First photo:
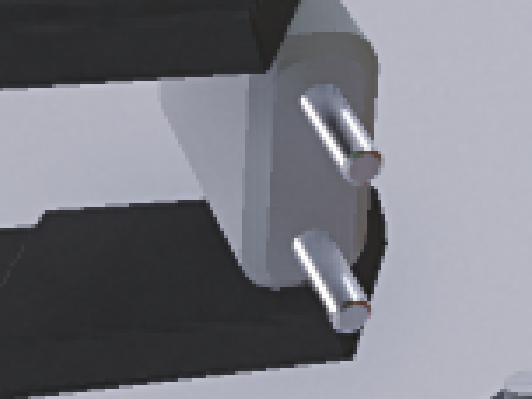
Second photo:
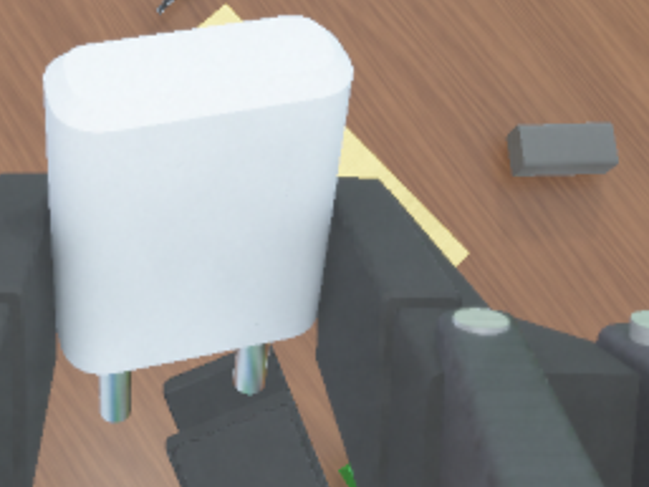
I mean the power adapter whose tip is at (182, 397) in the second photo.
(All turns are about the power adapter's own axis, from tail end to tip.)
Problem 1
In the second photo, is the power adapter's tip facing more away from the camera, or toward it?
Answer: Away
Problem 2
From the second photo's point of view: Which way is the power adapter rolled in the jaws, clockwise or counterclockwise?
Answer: Counterclockwise
